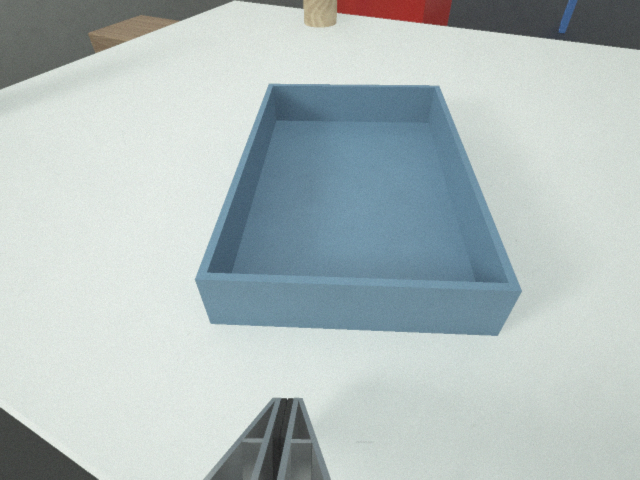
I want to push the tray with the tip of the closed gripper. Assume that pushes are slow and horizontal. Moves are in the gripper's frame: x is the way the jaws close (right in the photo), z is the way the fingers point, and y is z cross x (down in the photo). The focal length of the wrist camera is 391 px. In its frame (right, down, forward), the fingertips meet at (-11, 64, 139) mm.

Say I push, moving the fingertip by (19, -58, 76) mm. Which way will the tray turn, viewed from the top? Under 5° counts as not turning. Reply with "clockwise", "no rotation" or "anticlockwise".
no rotation

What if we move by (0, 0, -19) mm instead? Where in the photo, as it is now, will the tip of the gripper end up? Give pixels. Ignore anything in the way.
(281, 456)
